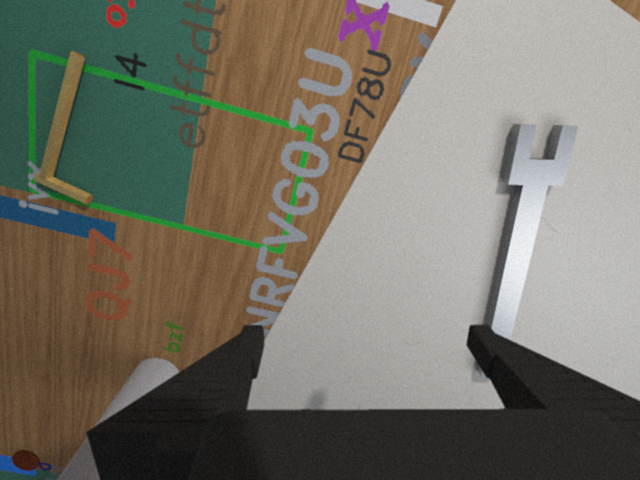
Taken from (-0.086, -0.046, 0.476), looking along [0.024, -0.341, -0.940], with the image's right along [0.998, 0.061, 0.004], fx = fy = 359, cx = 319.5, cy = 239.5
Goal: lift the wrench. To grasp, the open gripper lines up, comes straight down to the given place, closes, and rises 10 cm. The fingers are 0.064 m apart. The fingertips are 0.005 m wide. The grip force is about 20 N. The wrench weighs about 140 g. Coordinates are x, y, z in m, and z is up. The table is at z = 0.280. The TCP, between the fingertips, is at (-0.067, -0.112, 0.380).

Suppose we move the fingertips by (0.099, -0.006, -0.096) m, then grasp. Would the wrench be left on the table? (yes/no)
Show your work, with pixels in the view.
Open fingertips: (459, 254) and (569, 254)
Their height above the table: 0.004 m
Way in: clear.
The fingers overlap it by 0.004 m from their tips.
Width at the pads: 0.012 m
Once gripped, the pads press on it head-on.
Weight: about 140 g
Center of mass: (515, 254), 0.000 m horizontally from the middle of where it's gripped
The pads can hold that.
Answer: no

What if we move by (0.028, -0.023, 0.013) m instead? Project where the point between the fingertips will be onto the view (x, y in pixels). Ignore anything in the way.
(453, 428)

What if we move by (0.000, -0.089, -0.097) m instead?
(333, 363)

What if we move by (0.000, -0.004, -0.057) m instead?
(349, 270)

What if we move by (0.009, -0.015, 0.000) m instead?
(387, 374)
